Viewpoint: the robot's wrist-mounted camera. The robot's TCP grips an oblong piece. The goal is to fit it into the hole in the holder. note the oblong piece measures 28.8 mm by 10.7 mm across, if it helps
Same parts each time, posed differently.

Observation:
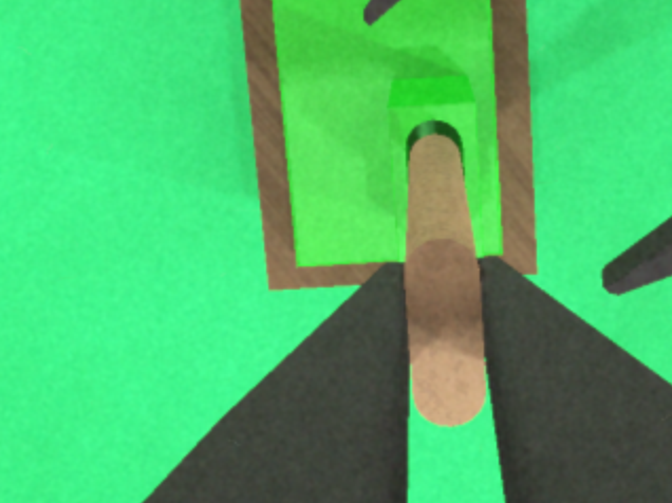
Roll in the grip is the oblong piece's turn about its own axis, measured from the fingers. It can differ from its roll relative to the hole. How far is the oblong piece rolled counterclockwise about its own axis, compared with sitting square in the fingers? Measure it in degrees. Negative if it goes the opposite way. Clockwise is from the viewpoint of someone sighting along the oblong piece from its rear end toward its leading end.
0

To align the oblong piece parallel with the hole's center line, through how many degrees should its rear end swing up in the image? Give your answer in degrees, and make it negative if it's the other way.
0

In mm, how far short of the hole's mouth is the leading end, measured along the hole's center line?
Can't tell exactly when looking along the axis: roughly 6 to 31 mm. A side view would settle it.

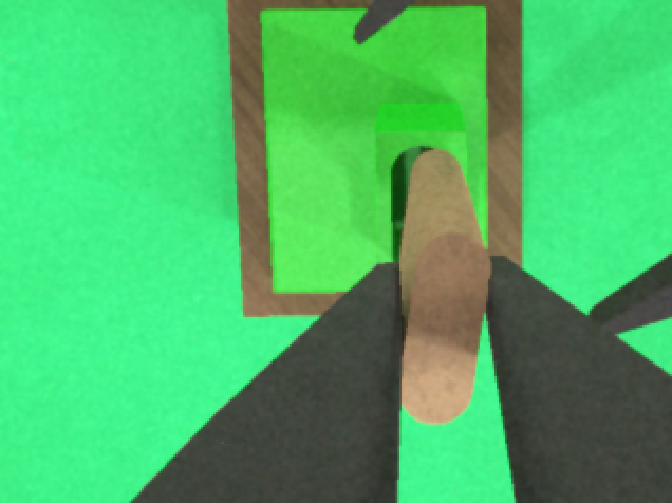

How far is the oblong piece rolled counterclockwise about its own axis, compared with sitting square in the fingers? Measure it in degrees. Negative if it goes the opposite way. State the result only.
-12

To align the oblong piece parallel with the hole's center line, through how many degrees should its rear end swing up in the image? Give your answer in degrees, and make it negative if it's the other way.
-1

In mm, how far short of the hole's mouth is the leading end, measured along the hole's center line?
Can't tell exactly when looking along the axis: roughly 0 to 19 mm. A side view would settle it.
